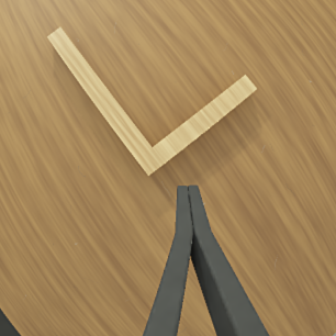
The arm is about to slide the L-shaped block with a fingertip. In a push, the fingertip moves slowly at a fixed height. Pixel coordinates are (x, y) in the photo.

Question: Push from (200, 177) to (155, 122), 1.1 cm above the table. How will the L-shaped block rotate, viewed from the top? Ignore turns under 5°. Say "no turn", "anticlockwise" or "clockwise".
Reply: no turn
